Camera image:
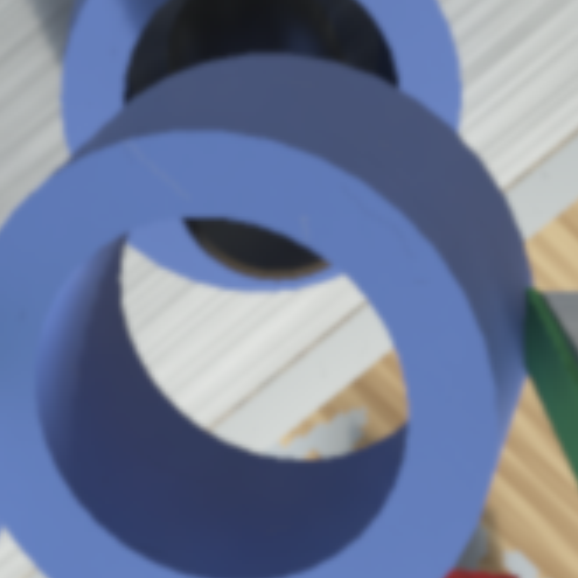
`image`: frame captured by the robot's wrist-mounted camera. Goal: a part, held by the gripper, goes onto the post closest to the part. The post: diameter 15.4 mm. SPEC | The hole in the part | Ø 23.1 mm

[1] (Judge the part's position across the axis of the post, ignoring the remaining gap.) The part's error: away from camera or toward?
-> Away from the camera.

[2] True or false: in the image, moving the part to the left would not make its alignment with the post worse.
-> False

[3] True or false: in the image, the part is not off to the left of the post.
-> False

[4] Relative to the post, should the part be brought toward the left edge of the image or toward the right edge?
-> It should be brought toward the right edge.

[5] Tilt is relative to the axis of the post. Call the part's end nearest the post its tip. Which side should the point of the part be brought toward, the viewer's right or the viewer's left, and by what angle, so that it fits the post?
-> The viewer's left, 16°
